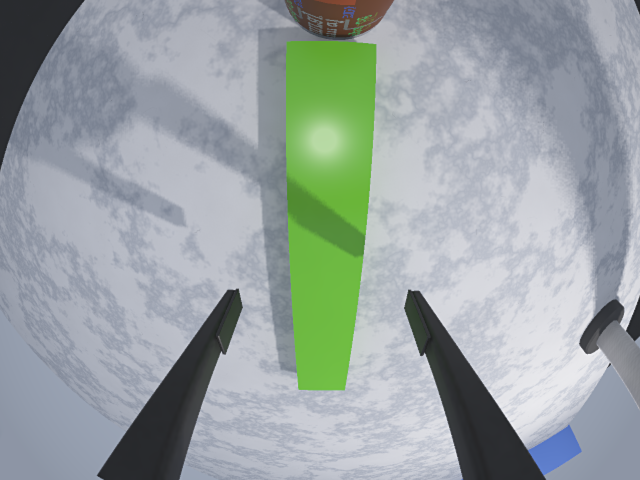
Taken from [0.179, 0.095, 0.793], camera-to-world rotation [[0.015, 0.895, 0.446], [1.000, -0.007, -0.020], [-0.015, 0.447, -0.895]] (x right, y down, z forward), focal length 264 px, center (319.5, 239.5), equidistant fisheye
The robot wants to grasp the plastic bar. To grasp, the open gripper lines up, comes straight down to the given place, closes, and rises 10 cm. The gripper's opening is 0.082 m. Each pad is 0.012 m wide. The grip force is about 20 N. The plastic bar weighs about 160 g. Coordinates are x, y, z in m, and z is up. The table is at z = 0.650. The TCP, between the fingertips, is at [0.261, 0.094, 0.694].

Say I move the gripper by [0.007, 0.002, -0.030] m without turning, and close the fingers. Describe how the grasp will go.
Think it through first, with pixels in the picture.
Open fingertips: [259, 275] and [395, 276]
Their height above the table: 0.015 m
Way in: clear.
The fingers overlap it by 0.003 m from their tips.
Width at the pads: 0.040 m
Once gripped, the pads press on it head-on.
Weight: about 160 g
Center of mass: [325, 268], 0.003 m horizontally from the middle of where it's gripped
The pads can hold that.
Answer: It's held firmly, and lifts cleanly.

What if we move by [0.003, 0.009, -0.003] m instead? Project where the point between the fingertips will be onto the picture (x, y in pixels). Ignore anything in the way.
[342, 300]

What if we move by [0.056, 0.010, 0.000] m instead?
[339, 368]

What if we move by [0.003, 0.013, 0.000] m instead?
[349, 304]

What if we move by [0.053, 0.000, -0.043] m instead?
[324, 317]
